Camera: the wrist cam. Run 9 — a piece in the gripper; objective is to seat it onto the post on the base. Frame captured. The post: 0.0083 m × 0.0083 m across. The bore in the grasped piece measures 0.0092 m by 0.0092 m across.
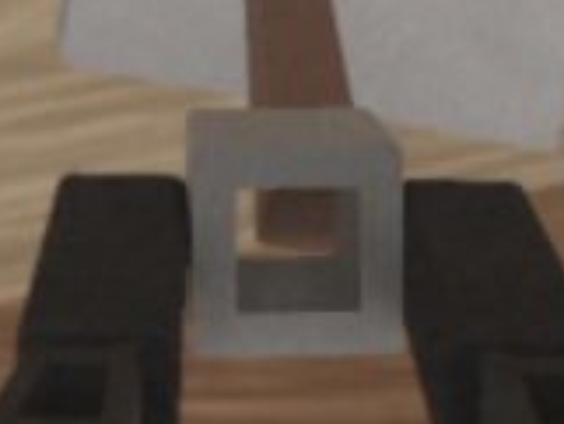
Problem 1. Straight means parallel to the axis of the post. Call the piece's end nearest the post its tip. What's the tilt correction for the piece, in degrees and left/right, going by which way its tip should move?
6° right

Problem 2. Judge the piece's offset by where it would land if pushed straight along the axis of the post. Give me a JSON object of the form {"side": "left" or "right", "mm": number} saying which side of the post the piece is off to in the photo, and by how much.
{"side": "left", "mm": 3}

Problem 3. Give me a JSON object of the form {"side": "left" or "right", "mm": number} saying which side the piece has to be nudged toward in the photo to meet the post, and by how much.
{"side": "right", "mm": 3}

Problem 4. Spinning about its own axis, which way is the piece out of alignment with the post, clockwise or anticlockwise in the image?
It's out anticlockwise.

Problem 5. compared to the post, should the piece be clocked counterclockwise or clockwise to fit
clockwise

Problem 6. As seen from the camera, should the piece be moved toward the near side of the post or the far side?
far

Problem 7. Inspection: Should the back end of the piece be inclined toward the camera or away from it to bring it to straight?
The back end should be inclined 17° away from the camera.

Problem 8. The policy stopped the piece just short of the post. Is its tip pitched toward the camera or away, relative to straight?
Its tip is pitched away from the camera.

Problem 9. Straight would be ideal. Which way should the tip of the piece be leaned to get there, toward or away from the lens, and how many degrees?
Toward the lens, 17°
